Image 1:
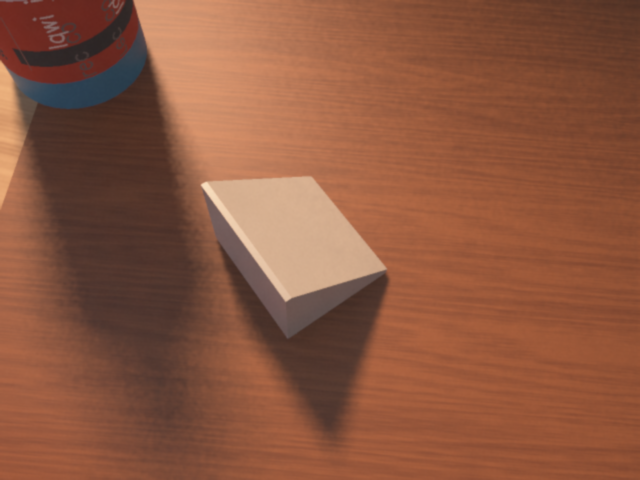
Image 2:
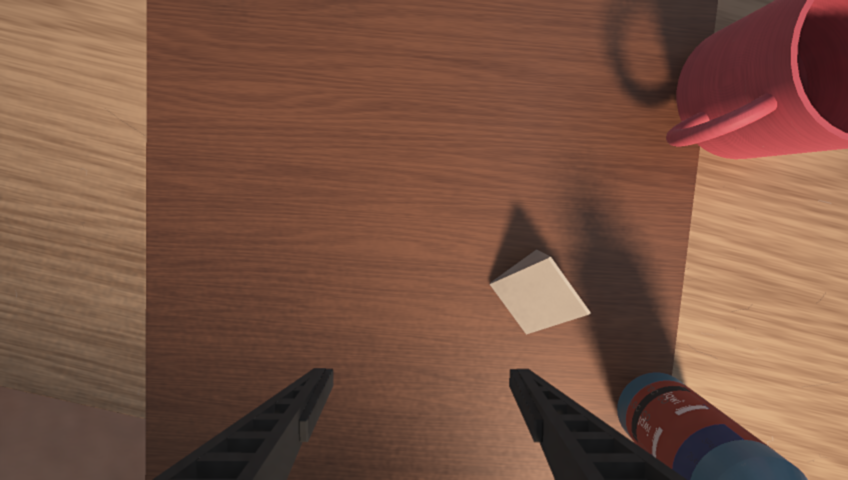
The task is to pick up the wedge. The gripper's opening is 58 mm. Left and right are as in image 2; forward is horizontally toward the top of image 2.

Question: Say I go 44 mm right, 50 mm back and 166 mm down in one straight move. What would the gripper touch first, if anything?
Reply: Nothing
